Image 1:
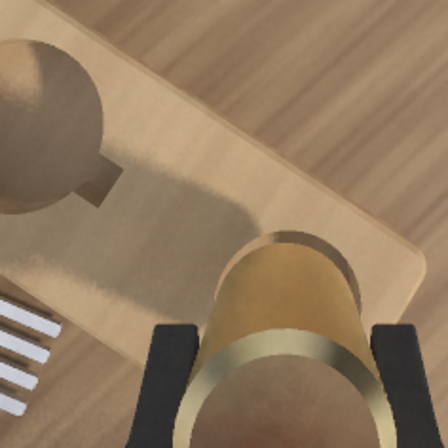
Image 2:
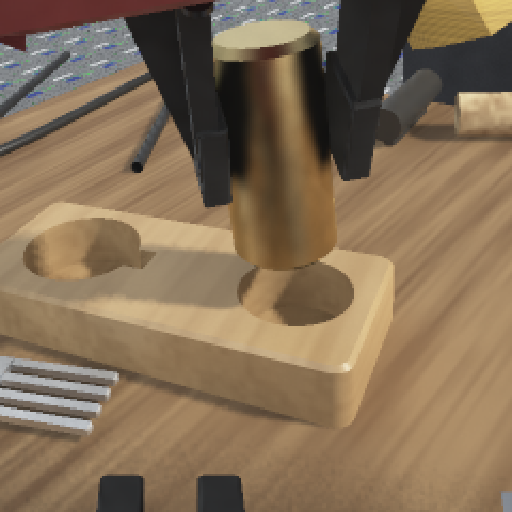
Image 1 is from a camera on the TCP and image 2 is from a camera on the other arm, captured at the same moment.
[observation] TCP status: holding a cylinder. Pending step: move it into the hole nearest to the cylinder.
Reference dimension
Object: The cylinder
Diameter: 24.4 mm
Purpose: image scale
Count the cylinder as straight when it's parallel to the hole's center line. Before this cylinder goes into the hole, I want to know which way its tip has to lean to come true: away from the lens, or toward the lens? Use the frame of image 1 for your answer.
Toward the lens
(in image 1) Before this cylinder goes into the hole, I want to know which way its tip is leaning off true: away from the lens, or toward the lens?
Away from the lens
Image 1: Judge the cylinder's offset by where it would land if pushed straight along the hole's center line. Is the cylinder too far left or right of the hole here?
left
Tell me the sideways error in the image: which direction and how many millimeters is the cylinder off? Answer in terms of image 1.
Left, 1 mm
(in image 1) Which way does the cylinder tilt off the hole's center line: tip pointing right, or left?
right
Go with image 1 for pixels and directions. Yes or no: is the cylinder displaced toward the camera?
Yes
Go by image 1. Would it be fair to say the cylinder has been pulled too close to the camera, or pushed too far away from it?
pulled
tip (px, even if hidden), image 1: x=284, y=312
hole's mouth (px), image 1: x=288, y=306
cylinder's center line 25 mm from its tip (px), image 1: x=284, y=363
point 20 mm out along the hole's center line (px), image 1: x=296, y=342
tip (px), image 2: x=285, y=246
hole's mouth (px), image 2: x=294, y=290
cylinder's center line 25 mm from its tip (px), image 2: x=275, y=151
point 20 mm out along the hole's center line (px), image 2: x=292, y=217
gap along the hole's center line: 11 mm
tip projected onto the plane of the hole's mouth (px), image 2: x=287, y=285
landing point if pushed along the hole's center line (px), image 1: x=281, y=294
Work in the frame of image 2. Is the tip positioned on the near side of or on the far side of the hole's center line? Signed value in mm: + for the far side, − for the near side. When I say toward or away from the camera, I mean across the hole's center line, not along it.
2
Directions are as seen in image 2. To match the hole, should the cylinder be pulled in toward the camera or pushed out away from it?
Pulled in
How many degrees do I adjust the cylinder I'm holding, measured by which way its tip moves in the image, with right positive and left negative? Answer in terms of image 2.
-3.7°
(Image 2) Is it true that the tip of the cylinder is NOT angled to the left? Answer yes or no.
yes
